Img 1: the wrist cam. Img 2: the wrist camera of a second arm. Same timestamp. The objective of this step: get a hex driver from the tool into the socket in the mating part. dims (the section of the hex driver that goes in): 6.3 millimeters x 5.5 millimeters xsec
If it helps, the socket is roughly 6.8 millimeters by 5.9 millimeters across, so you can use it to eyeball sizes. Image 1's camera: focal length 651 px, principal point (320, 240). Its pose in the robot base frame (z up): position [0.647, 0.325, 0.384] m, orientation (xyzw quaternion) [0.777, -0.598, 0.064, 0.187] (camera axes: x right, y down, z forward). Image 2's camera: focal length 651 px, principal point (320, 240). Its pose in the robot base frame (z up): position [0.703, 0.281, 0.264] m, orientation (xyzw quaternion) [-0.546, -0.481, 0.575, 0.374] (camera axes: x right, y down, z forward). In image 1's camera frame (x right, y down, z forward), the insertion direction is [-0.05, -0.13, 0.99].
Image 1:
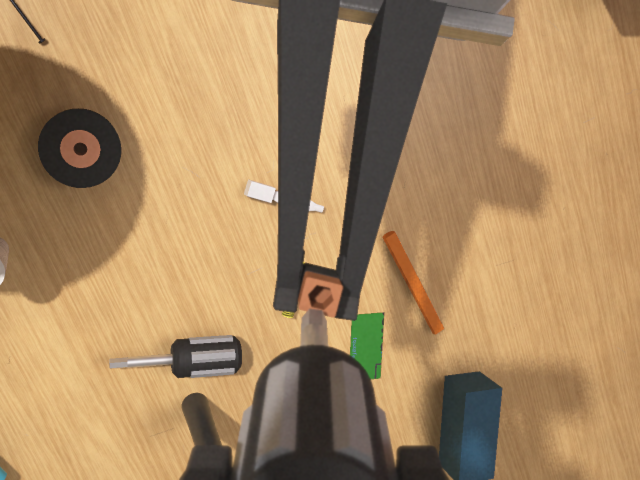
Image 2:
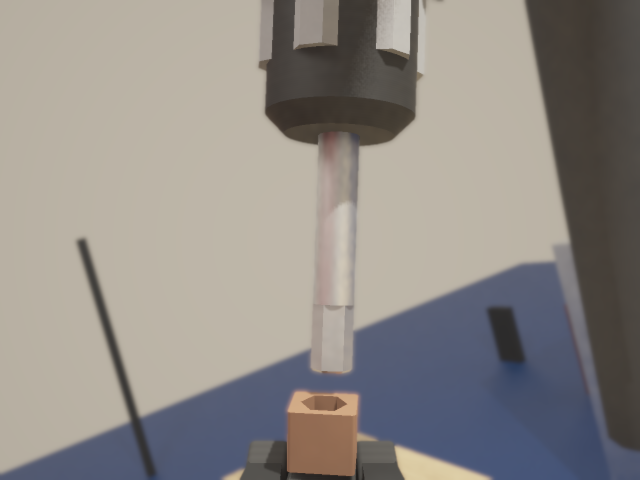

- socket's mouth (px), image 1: (320, 297)
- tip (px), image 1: (314, 318)
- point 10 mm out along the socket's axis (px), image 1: (322, 306)
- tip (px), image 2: (331, 371)
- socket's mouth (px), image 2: (324, 402)
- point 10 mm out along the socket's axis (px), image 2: (325, 334)
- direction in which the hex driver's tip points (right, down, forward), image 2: [-0.04, 1.00, -0.05]
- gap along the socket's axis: 3.1 mm
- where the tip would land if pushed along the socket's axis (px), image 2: (330, 391)
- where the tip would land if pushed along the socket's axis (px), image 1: (313, 315)

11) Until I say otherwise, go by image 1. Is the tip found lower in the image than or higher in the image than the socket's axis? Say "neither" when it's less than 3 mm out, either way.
lower

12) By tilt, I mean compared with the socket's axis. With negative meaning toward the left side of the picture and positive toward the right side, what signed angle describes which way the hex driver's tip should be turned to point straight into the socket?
-2°

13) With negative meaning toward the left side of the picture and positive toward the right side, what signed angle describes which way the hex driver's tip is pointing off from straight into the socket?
+2°

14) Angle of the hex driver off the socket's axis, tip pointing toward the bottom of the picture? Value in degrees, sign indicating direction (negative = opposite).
-9

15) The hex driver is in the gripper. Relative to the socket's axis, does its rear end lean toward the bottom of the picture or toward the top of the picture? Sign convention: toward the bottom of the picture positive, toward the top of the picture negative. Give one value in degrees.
9

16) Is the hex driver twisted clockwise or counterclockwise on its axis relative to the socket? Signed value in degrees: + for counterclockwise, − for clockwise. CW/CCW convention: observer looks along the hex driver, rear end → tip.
7

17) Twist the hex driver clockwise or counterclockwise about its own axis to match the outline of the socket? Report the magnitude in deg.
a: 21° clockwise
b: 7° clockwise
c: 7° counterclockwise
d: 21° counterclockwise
b

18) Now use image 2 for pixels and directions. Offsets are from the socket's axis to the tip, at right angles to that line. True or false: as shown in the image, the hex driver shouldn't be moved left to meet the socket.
False

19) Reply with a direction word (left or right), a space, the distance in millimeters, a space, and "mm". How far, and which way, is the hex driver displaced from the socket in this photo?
right 0.9 mm

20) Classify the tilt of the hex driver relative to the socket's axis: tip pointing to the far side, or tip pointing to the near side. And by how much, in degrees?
near side, 9°

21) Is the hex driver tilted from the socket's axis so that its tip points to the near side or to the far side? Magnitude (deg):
near side, 9°
